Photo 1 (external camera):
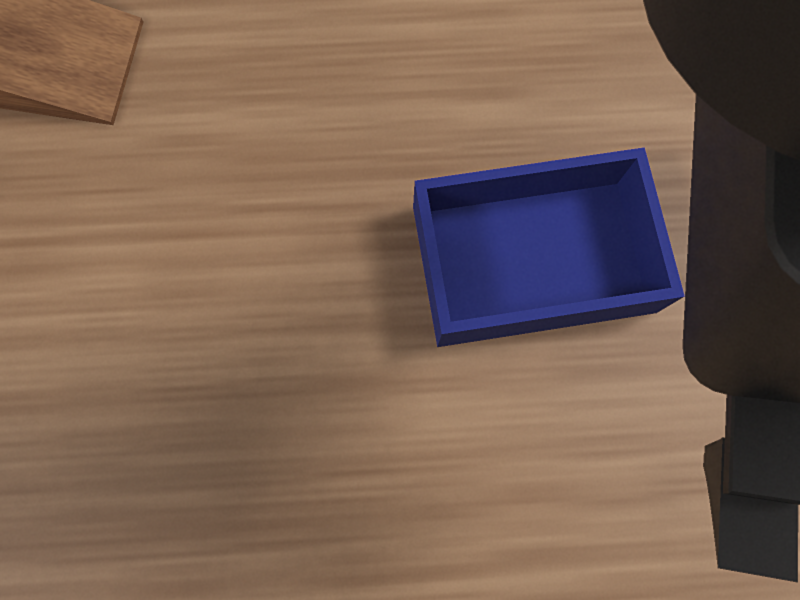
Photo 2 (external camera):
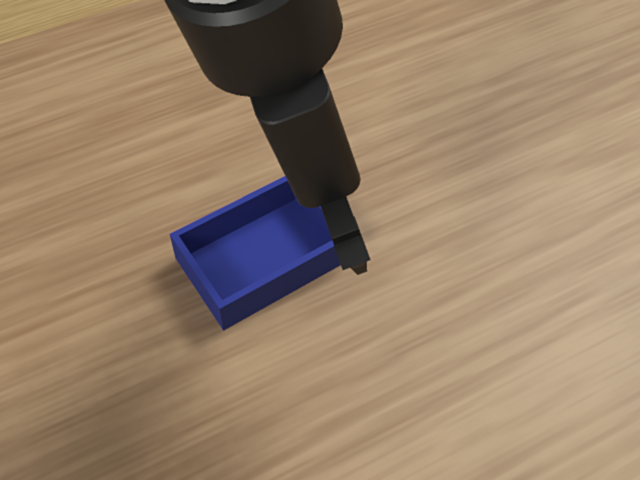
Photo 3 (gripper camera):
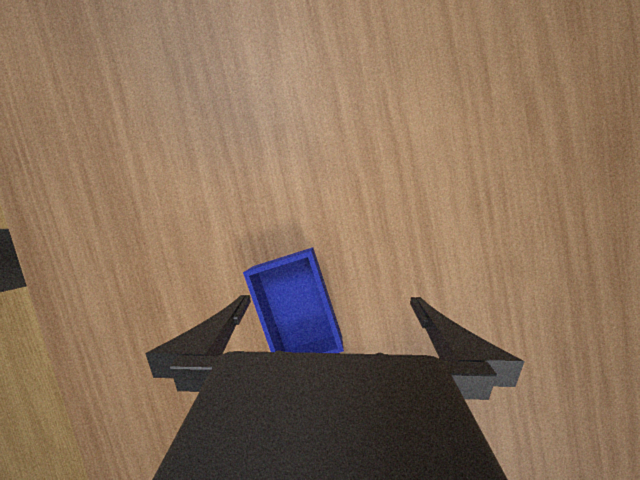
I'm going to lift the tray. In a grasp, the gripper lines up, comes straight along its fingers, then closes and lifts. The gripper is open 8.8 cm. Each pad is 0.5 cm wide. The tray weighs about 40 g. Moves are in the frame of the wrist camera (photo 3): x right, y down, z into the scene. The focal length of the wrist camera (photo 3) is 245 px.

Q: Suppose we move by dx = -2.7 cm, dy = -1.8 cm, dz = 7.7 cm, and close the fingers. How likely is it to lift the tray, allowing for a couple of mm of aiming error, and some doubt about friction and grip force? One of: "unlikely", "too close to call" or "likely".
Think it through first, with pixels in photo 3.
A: Open fingertips: (244, 256) and (346, 256)
Their height above the table: 1.8 cm
Way in: clear.
The fingers overlap it by 1.1 cm from their tips.
They meet a corner or a slope.
That's too steep for friction to hold.
Answer: unlikely

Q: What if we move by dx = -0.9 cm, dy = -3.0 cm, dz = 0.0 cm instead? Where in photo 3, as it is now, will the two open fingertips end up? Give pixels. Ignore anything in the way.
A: (233, 244) and (392, 245)

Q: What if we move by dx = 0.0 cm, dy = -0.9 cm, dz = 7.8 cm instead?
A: (275, 266) and (376, 267)

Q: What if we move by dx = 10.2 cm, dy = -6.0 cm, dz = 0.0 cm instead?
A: (432, 190) and (596, 189)

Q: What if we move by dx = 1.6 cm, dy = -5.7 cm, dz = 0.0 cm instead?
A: (279, 196) and (439, 195)
